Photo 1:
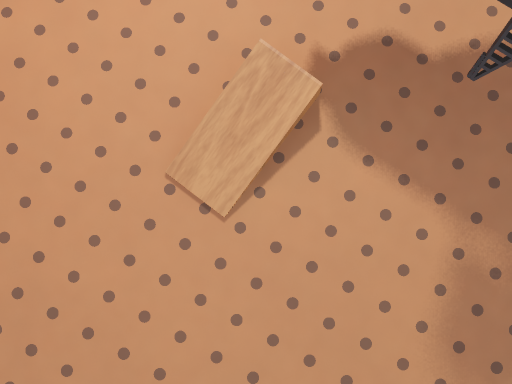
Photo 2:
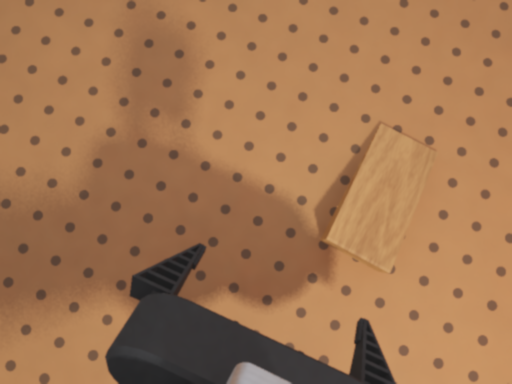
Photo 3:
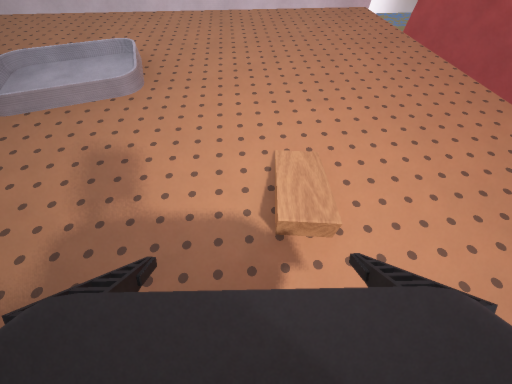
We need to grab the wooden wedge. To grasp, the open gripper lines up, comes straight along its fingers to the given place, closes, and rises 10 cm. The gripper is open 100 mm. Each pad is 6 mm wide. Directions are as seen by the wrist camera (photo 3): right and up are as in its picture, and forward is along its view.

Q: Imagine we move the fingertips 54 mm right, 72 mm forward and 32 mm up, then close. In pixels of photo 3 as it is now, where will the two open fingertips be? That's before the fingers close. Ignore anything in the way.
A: [259, 196] and [373, 195]

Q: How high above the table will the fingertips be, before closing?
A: 17 mm

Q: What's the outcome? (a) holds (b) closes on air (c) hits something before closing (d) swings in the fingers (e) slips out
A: a

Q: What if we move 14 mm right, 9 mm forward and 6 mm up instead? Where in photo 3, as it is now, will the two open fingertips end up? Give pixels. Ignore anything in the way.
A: [189, 244] and [366, 241]

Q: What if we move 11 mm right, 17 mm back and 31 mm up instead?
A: [162, 202] and [390, 199]
